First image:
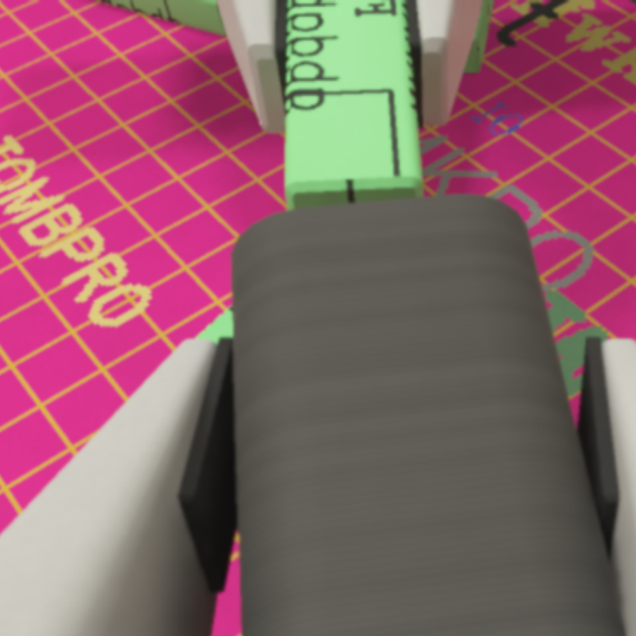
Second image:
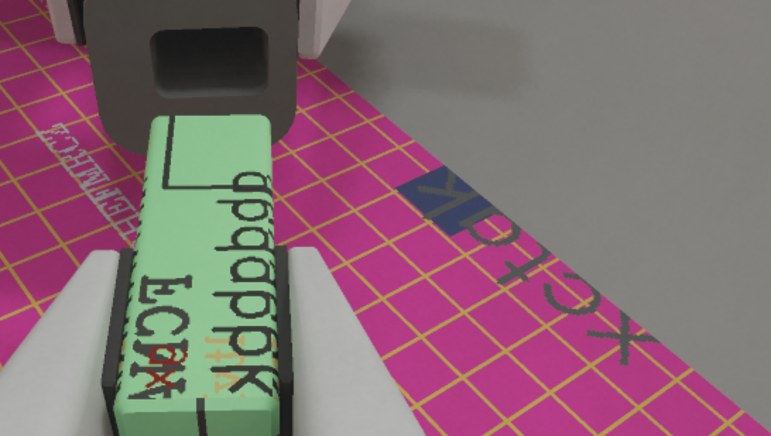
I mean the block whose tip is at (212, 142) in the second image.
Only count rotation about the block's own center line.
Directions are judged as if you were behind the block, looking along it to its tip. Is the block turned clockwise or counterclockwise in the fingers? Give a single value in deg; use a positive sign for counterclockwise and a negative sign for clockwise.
0
